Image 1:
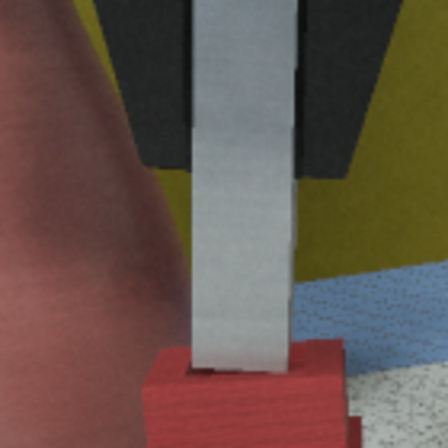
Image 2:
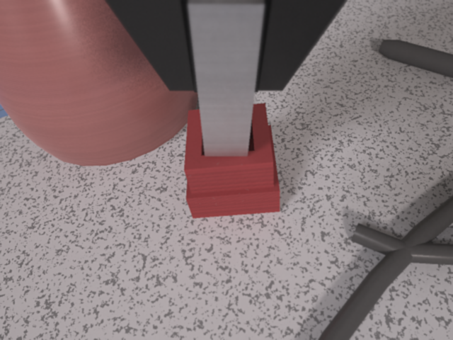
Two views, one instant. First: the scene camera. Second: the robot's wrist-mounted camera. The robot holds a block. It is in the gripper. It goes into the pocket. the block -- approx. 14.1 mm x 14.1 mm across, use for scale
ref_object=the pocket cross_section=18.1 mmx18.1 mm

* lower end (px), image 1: (243, 350)
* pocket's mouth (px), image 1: (247, 361)
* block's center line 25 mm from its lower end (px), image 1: (246, 194)
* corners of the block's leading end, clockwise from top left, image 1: (201, 329), (292, 335), (286, 372), (192, 367)
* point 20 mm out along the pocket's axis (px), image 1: (237, 232)
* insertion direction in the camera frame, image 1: [0.05, 0.96, 0.27]
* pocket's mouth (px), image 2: (227, 134)
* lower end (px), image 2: (226, 138)
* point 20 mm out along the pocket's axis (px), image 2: (220, 88)
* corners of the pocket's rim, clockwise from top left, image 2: (202, 119), (251, 114), (254, 150), (201, 155)
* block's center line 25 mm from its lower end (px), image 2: (226, 90)
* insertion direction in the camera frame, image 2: [0.11, 0.63, 0.77]
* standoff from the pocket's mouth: 3 mm
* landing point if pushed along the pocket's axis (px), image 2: (226, 143)
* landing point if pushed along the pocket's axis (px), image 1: (244, 367)

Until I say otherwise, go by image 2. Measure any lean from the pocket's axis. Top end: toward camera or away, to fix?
away

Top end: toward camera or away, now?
toward

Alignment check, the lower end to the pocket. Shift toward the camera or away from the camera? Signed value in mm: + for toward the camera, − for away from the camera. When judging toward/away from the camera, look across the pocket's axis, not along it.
-4

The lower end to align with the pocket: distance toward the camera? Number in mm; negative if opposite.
-4

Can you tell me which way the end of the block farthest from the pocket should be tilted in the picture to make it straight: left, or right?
Left

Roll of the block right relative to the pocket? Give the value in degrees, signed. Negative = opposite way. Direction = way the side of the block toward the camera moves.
-2

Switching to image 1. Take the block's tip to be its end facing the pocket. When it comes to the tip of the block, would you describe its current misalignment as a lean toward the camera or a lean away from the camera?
Away

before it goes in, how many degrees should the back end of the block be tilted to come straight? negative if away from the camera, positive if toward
-13°
